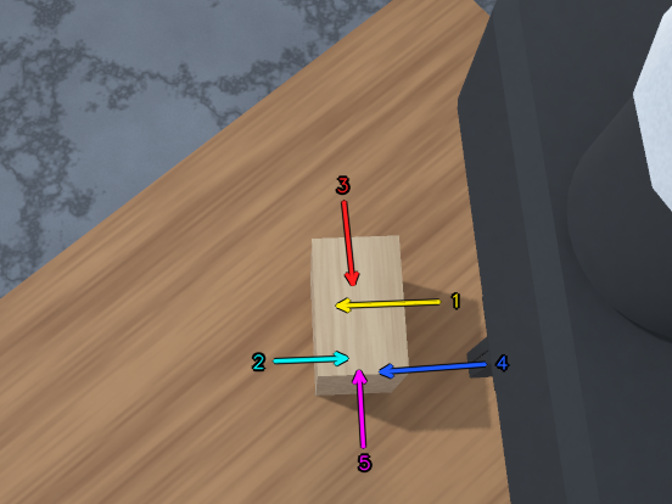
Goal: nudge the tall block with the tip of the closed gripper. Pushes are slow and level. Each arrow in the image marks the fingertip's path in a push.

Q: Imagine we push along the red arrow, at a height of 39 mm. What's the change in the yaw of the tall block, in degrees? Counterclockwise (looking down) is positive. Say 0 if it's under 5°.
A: 0
